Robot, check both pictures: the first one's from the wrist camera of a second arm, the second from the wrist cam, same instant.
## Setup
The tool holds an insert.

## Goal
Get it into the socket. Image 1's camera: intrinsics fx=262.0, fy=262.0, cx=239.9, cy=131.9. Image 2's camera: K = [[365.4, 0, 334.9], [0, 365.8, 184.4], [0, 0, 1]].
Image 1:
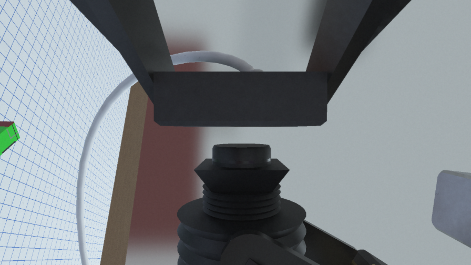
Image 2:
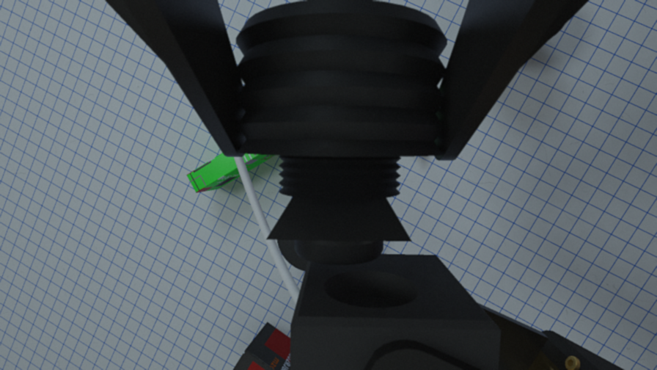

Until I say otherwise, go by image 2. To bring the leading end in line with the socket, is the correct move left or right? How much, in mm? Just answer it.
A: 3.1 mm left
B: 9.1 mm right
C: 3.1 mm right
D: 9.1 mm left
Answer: B
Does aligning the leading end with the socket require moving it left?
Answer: no
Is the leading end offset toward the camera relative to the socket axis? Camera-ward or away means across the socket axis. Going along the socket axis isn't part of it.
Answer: no
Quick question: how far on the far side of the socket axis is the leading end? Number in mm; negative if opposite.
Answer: 5.4
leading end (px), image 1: [241, 145]
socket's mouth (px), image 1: [256, 126]
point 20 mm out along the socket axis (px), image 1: [256, 176]
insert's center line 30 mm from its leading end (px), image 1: [241, 214]
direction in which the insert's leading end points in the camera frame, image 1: [0.00, -1.00, -0.02]
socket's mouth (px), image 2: [370, 286]
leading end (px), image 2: [338, 251]
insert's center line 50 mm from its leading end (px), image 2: [340, 70]
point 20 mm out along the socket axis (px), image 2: [372, 214]
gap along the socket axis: 8.0 mm
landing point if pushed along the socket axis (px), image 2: [338, 278]
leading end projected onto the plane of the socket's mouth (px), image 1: [241, 126]
